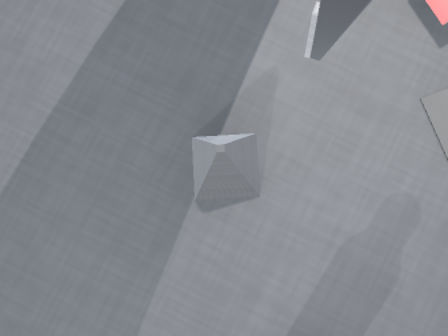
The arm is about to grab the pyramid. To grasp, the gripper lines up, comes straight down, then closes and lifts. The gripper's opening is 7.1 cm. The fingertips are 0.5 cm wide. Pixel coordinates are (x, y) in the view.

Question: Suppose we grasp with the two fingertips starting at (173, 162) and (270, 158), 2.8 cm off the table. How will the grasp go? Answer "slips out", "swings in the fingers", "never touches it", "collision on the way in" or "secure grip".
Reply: secure grip
